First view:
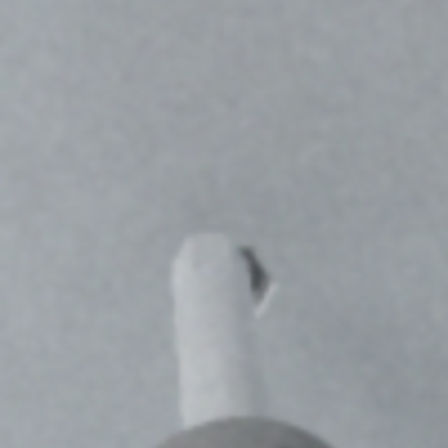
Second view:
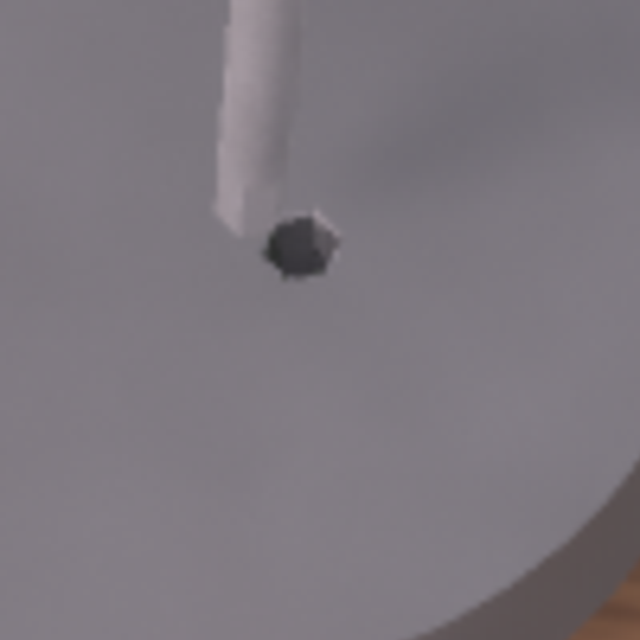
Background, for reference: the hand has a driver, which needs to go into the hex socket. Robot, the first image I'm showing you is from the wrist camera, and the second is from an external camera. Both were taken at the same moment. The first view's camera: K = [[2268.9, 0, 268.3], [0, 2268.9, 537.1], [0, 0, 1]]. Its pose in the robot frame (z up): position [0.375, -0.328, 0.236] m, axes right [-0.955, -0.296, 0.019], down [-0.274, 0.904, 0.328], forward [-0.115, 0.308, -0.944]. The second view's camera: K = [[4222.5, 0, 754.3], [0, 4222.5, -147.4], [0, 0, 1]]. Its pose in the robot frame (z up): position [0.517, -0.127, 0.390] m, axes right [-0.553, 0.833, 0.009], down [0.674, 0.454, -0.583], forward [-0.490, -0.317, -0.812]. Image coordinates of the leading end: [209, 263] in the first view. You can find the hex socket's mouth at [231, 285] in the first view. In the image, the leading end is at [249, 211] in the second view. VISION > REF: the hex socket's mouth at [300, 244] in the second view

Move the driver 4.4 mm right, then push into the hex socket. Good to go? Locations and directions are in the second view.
No. Tilt the driver's tail end 7.7° left, pivoting on its leading end. Then make that move, and guide it straight in.
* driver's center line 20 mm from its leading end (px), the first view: [218, 343]
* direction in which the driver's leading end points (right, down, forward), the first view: [-0.06, -0.45, 0.89]
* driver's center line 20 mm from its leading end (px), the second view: [259, 103]
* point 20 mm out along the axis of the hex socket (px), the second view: [284, 139]
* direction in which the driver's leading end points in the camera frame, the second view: [-0.14, 0.58, 0.80]
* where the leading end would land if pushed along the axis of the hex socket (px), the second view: [256, 252]
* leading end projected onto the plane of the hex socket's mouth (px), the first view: [209, 245]

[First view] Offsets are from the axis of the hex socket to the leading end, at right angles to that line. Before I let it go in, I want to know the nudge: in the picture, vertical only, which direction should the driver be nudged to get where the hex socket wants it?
Down
